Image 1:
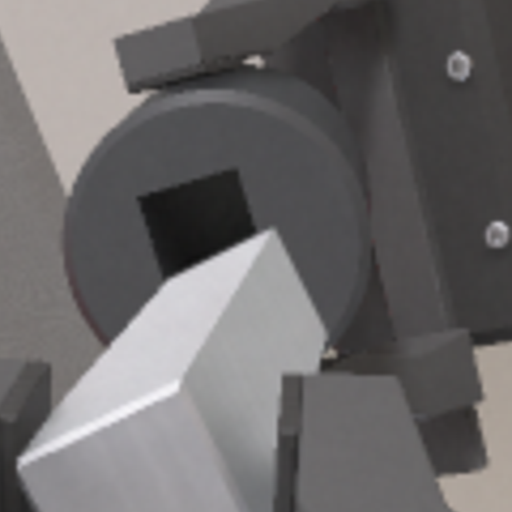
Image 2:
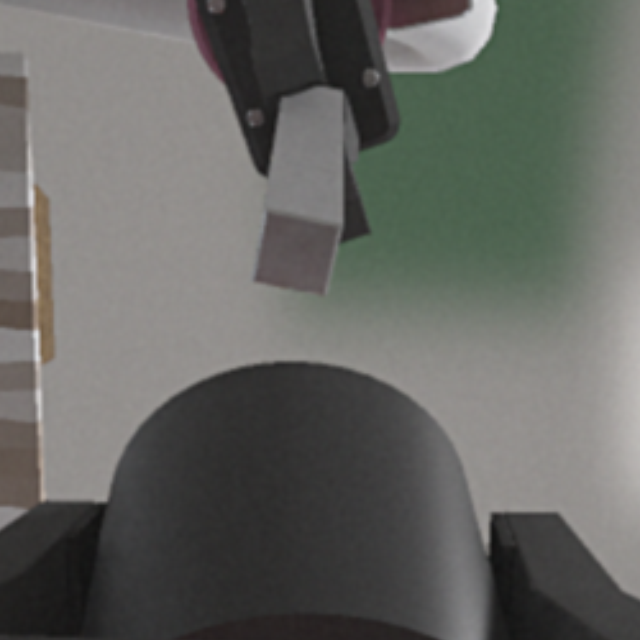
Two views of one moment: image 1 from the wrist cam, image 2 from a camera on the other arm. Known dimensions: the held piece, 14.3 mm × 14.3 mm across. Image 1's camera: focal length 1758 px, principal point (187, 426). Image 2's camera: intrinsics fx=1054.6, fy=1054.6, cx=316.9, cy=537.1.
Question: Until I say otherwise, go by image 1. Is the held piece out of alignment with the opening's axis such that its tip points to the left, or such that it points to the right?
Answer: Right

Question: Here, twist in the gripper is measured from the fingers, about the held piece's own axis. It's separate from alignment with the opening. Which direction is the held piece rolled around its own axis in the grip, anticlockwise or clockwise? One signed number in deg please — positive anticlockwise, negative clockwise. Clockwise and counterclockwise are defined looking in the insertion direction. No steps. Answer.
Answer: 29

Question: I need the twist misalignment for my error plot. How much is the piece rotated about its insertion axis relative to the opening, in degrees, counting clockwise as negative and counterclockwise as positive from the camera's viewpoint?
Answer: 10°

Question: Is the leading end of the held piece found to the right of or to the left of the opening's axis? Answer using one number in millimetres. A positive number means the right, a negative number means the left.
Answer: 11.2

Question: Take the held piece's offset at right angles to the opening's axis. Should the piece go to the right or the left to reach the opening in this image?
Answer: The left

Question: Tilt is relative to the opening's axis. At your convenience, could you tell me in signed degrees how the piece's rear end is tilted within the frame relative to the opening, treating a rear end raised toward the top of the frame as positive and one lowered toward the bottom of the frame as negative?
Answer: +3°

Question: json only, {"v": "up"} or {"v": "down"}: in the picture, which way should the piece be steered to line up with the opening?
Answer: {"v": "down"}

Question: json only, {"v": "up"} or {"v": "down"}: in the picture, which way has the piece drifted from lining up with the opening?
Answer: {"v": "up"}
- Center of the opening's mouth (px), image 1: (202, 232)
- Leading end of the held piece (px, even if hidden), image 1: (248, 306)
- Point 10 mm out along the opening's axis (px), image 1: (196, 243)
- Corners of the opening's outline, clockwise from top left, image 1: (136, 197), (236, 167), (267, 267), (168, 295)
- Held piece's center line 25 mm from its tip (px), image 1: (227, 344)
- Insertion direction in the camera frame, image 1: [0.09, -0.28, 0.95]
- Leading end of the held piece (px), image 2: (296, 254)
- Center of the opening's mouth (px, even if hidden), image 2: (311, 519)
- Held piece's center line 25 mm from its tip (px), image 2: (300, 205)
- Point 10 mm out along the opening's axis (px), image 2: (309, 478)
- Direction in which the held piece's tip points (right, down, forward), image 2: [-0.02, 0.60, -0.80]
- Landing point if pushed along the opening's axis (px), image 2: (308, 450)
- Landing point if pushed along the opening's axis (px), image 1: (273, 215)
